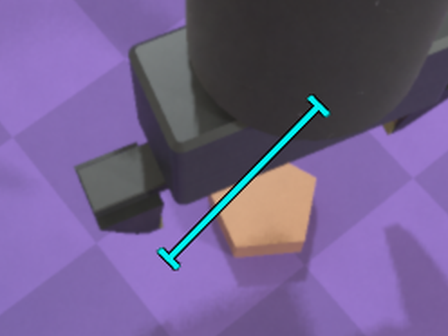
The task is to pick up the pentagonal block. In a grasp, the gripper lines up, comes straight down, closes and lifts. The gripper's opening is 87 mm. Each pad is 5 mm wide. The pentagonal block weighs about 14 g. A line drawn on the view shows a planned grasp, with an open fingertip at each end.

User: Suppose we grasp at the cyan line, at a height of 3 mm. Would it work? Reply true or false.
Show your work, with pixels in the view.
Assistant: Open fingertips: (168, 258) and (318, 105)
Way in: clear.
The fingers overlap it by 11 mm from their tips.
Width at the pads: 29 mm
Once gripped, the pads press on it about 20° from head-on.
Weight: about 14 g
Center of mass: (263, 205), 13 mm horizontally from the middle of where it's gripped
The pads can hold that.
Answer: true
